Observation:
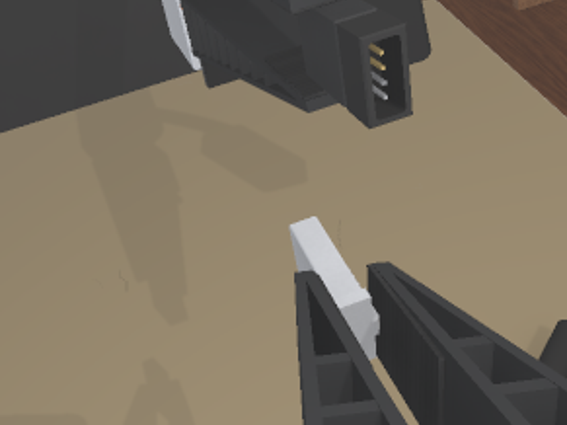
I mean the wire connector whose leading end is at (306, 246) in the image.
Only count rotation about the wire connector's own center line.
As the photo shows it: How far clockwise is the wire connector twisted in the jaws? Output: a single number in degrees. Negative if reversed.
-11
